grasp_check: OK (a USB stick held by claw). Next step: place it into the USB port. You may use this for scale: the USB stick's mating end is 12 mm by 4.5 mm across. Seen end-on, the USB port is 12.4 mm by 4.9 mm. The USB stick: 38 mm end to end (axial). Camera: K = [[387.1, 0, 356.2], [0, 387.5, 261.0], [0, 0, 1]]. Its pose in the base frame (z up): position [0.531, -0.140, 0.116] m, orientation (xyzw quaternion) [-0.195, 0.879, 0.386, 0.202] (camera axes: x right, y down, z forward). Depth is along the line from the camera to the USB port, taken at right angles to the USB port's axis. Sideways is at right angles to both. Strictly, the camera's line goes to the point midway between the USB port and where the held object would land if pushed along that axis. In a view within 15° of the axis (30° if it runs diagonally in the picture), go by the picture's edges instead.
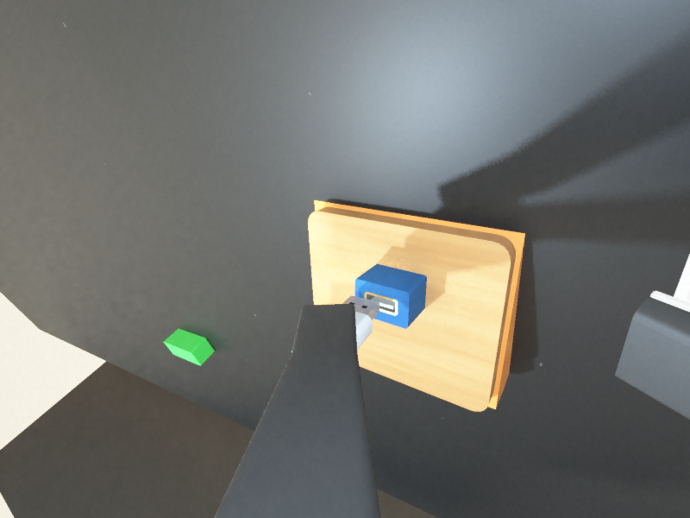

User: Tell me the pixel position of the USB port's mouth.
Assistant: [380, 303]
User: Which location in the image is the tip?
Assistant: [365, 303]
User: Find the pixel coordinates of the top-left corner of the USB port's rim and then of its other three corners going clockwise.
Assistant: [366, 293], [395, 301], [395, 313], [366, 304]
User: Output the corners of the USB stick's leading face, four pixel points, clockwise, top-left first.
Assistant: [350, 294], [379, 301], [379, 312], [351, 305]
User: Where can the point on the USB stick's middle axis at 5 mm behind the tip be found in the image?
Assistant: [359, 309]
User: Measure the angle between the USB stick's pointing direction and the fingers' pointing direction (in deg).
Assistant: 29 deg
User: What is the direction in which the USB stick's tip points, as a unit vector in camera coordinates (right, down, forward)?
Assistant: [0.46, -0.37, 0.81]
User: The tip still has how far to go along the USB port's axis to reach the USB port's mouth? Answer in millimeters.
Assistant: 2.6 mm
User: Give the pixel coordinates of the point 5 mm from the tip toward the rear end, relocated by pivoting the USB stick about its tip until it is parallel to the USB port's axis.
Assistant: [358, 309]
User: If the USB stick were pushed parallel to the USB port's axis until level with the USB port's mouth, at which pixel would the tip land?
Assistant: [368, 300]
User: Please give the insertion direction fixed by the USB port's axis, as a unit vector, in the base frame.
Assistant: [-0.12, 0.26, -0.96]
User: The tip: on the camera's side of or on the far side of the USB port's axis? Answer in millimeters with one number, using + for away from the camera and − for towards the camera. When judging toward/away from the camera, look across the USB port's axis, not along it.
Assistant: 3.7
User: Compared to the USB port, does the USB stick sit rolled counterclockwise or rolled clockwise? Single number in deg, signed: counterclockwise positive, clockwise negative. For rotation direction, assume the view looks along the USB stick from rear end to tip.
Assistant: 0
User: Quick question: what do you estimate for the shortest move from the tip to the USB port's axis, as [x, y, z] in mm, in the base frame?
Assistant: [-4.7, -2.4, -0.1]
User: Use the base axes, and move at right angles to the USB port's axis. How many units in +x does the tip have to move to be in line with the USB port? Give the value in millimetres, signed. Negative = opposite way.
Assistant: -4.7
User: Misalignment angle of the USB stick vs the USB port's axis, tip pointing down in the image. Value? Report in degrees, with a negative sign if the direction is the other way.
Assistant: -4
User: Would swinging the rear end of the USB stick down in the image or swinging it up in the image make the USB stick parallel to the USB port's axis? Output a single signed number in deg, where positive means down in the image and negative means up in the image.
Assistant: -4
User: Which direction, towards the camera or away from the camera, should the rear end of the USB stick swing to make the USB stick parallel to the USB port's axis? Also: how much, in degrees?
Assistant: Away, 3 deg
